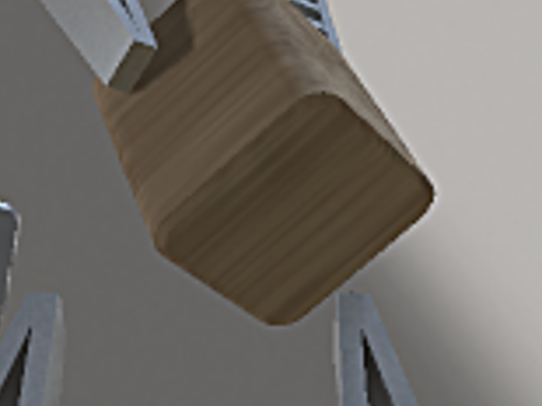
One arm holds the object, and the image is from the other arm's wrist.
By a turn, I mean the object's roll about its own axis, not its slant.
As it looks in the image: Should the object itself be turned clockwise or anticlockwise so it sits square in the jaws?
anticlockwise

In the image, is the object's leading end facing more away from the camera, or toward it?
toward
